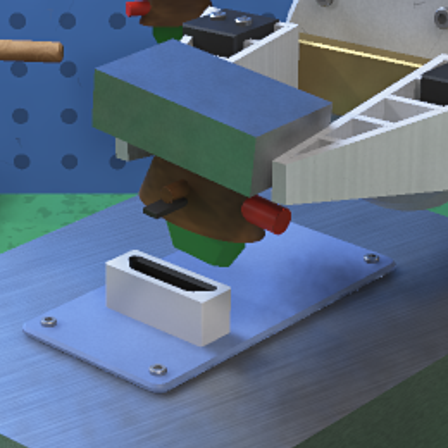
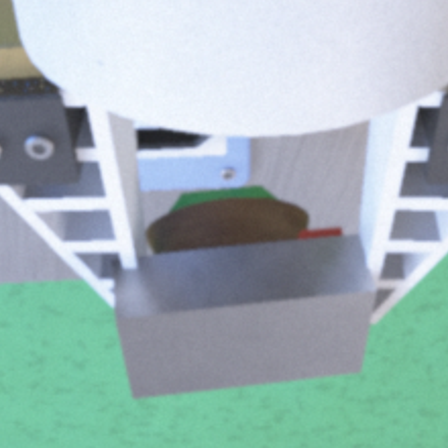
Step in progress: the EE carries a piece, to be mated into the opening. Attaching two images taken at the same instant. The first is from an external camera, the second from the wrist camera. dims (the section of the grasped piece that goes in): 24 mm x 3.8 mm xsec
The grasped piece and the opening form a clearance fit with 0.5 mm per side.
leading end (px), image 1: [197, 254]
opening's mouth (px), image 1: [167, 275]
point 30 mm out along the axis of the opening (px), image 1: [169, 156]
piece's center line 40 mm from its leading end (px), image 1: [212, 89]
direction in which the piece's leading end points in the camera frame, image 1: [-0.05, 0.81, 0.58]
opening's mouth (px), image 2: [154, 138]
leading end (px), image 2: [221, 193]
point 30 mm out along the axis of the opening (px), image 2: [150, 237]
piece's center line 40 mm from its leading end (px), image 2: [246, 343]
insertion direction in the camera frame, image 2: [-0.06, -0.80, 0.59]
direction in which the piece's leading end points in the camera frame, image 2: [-0.14, -0.80, 0.58]
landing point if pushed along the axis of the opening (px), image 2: [220, 156]
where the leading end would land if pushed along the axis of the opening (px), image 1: [196, 302]

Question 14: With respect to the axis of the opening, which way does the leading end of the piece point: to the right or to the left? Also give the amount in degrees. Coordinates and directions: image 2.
left, 5°

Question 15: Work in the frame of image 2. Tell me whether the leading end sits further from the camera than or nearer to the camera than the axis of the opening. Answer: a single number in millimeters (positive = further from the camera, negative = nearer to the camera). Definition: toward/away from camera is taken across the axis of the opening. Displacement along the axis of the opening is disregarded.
5.4

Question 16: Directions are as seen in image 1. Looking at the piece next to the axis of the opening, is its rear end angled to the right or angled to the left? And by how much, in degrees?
right, 3°
